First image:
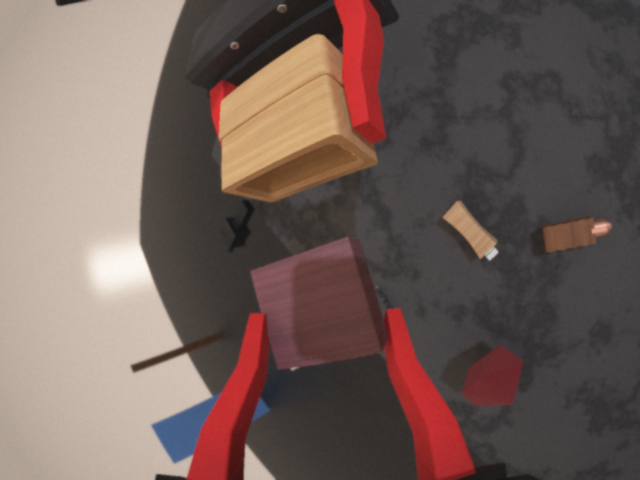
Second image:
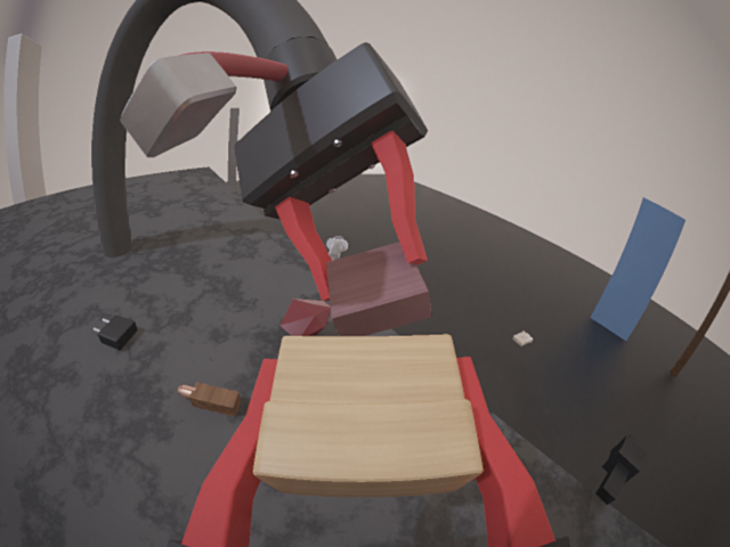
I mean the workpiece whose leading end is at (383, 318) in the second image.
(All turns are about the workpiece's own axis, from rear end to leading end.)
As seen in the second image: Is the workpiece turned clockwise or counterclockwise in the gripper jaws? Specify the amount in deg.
Clockwise, 22°
